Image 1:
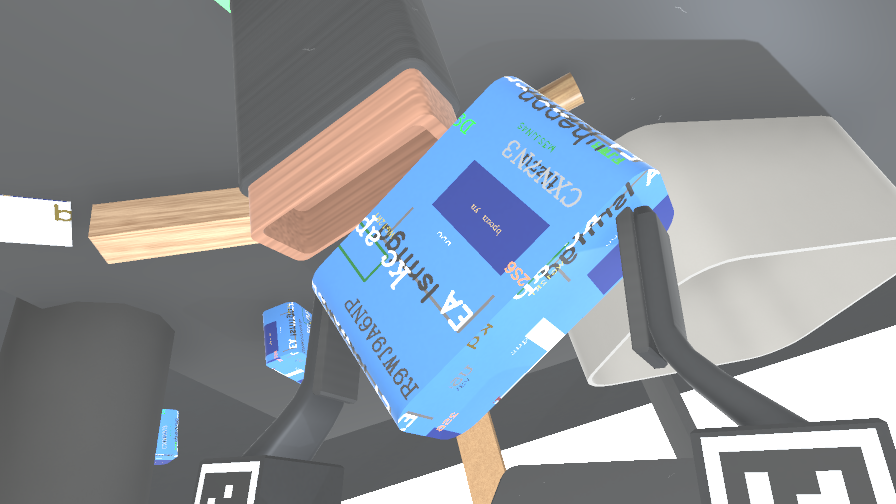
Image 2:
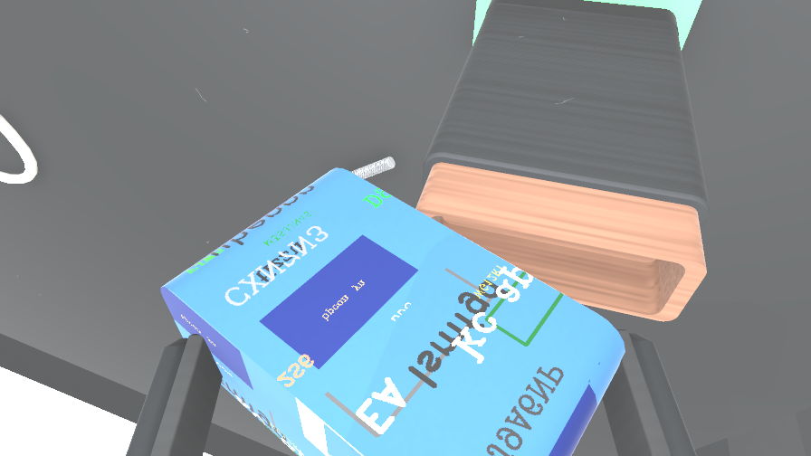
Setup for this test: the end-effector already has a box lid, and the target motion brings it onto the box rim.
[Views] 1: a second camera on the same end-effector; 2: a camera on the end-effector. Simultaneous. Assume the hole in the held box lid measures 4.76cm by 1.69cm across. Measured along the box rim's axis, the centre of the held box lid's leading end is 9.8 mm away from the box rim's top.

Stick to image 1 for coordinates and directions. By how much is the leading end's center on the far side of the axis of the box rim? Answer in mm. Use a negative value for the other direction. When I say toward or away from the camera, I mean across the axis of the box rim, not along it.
-4
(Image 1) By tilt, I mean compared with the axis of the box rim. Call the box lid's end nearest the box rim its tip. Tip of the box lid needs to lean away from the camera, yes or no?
No
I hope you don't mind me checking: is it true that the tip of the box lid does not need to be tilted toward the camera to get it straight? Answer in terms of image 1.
No
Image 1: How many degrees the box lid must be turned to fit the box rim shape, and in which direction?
3° counterclockwise
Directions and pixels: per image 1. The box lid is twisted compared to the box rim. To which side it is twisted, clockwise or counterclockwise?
Clockwise
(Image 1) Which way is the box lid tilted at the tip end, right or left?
Left
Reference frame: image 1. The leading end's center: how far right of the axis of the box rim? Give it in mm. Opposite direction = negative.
14
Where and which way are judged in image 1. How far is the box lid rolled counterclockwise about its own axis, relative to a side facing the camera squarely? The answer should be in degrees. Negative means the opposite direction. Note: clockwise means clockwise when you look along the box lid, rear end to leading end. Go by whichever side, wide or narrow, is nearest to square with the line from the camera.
3
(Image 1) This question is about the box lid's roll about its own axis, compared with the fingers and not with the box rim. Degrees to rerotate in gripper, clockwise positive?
-5°
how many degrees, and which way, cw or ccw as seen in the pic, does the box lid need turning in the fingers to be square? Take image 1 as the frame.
5° ccw
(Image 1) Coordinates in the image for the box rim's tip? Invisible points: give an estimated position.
[357, 196]
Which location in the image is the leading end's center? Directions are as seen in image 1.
[433, 204]
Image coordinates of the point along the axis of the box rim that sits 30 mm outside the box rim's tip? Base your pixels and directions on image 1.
[383, 327]
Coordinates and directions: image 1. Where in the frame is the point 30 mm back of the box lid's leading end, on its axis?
[535, 309]
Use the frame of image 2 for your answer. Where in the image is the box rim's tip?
[544, 266]
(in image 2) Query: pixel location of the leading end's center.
[451, 280]
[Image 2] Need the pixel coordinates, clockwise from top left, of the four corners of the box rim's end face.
[412, 206], [712, 265], [672, 324], [412, 266]
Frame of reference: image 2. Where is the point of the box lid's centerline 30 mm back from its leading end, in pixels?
[315, 426]
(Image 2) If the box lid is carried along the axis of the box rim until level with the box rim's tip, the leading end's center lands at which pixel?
[463, 236]
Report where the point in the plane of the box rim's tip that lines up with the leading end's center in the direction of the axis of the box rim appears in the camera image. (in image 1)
[422, 166]
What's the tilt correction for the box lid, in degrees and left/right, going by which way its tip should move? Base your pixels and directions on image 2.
22° left
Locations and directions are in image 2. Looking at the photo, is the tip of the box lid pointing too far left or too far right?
It's pointing too far right.
